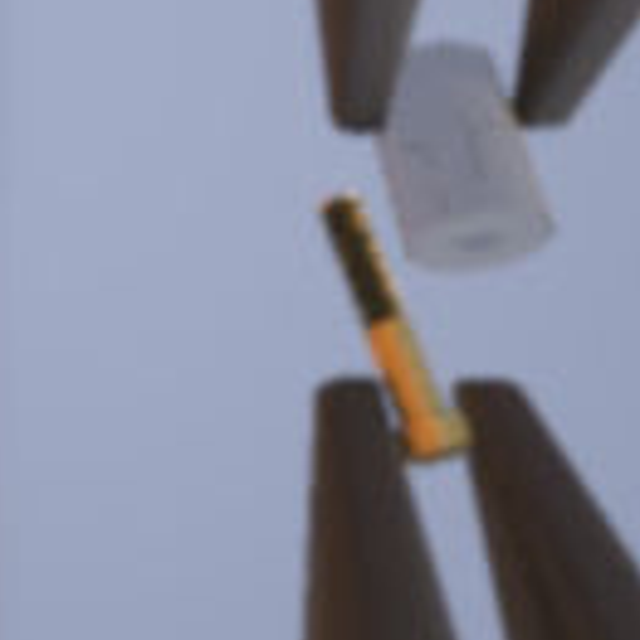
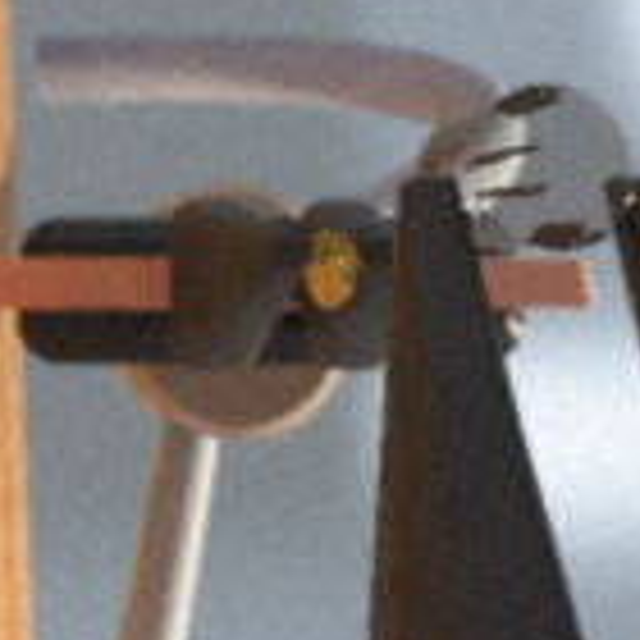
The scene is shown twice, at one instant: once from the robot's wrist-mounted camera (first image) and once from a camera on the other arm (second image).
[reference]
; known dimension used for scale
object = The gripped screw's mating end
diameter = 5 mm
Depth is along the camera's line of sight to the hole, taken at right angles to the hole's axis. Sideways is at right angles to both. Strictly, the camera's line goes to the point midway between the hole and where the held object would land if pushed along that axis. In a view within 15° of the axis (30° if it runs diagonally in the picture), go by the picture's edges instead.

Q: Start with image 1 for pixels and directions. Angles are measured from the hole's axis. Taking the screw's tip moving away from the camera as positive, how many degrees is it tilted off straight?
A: -9°
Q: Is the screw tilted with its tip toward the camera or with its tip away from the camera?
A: It's tilted 9° with its tip toward the camera.
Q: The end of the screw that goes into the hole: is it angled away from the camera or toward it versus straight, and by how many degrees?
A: Toward the camera, 9°
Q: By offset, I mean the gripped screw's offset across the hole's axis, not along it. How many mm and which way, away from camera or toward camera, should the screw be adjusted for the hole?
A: 19.5 mm away from the camera.
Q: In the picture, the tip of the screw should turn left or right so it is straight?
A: right
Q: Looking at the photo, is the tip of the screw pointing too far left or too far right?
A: It's pointing too far left.
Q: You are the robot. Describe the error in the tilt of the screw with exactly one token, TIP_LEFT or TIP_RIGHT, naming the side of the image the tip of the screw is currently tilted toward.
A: TIP_LEFT
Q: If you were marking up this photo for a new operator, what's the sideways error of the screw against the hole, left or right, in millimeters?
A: Left, 13.6 mm
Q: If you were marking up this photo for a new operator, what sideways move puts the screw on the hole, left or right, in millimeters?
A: Right, 13.6 mm
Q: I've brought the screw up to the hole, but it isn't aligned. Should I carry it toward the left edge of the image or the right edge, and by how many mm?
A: The right edge, 13.6 mm
